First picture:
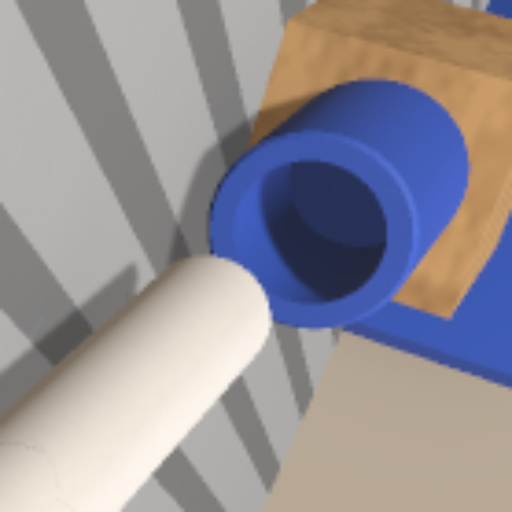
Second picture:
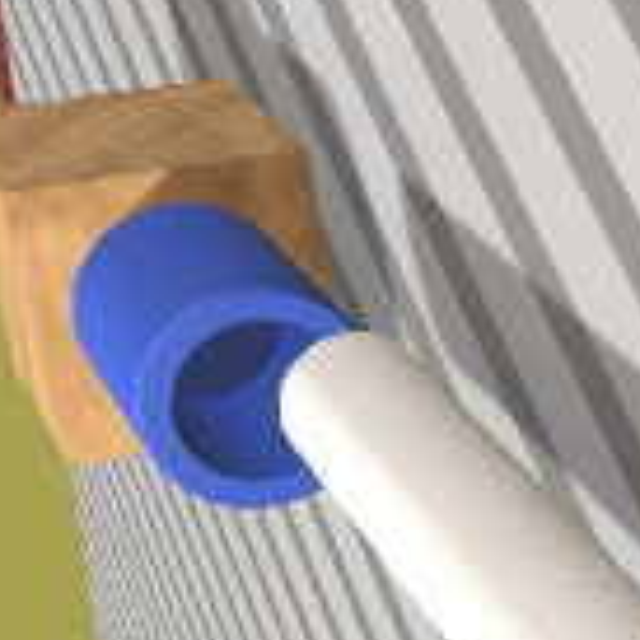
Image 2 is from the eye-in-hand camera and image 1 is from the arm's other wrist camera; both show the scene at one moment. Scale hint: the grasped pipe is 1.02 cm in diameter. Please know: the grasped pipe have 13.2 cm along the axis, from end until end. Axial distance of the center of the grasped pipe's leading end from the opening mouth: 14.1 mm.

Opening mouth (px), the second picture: (262, 401)
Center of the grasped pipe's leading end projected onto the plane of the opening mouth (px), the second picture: (297, 337)
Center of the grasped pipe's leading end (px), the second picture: (355, 402)
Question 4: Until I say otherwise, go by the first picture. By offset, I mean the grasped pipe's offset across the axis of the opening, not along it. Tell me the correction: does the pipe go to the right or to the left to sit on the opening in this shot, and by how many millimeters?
To the right, 4 millimeters
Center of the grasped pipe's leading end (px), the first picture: (207, 314)
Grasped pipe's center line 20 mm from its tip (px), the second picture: (452, 511)
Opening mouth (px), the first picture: (308, 233)
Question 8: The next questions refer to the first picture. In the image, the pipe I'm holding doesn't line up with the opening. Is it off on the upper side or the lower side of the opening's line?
lower
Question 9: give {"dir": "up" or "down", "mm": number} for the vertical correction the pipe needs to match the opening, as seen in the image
{"dir": "up", "mm": 4}
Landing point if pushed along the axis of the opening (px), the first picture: (255, 266)
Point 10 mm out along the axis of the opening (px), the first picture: (277, 265)
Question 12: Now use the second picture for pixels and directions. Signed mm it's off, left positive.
-3 mm
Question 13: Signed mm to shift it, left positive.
3 mm
